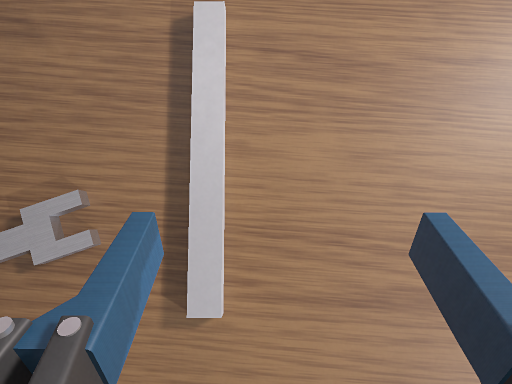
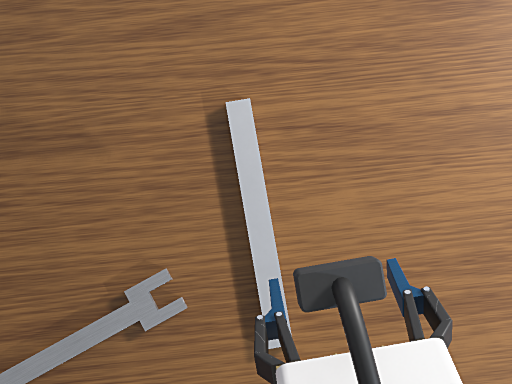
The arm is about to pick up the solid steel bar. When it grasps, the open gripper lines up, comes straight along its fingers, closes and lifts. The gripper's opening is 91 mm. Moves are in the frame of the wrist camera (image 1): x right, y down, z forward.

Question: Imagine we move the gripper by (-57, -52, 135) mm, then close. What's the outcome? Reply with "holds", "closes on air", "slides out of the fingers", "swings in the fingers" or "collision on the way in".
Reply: holds

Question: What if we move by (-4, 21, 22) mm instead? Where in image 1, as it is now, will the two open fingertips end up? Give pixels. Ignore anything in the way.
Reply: (166, 275) and (378, 275)

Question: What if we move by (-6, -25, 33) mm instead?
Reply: (169, 171) and (366, 171)

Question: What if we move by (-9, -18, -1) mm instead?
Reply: (133, 183) and (392, 183)

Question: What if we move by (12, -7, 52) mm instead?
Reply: (213, 208) and (387, 208)
